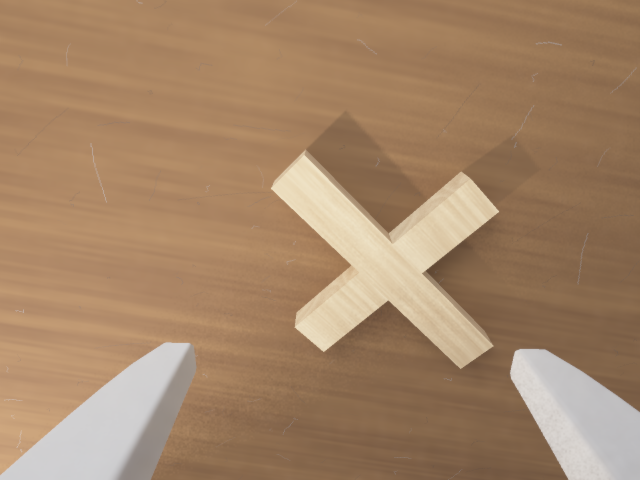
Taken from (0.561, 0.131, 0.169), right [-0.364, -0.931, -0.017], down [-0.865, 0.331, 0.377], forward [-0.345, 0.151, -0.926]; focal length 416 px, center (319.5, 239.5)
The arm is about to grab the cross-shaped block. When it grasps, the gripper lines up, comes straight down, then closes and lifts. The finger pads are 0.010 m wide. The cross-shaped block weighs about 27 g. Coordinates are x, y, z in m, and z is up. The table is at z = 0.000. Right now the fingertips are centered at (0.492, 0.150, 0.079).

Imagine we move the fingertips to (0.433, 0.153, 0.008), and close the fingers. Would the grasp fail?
Yes.

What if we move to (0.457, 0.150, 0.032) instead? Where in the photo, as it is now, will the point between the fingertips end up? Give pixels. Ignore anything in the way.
(376, 351)

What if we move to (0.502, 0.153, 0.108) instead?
(329, 419)

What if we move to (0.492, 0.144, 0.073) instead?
(374, 339)
